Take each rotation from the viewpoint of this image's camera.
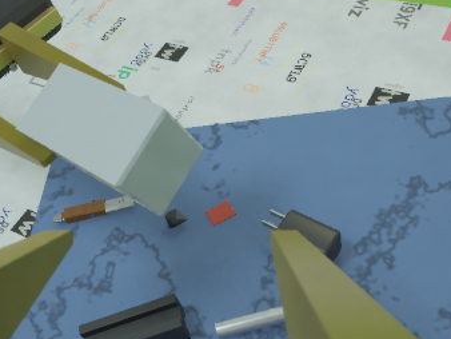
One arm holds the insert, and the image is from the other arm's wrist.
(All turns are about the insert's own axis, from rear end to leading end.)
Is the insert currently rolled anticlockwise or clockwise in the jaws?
anticlockwise

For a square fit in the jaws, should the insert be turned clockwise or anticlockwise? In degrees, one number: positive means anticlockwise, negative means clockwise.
-17
